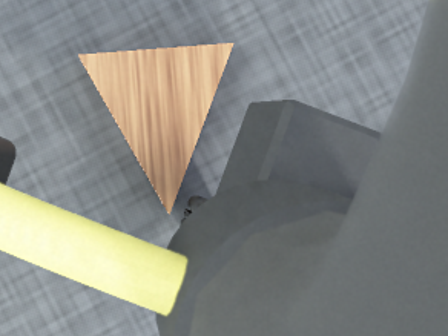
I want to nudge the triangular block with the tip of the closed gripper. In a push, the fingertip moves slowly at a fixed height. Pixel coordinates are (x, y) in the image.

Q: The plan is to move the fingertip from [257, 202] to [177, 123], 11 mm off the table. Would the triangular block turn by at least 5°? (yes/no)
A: no
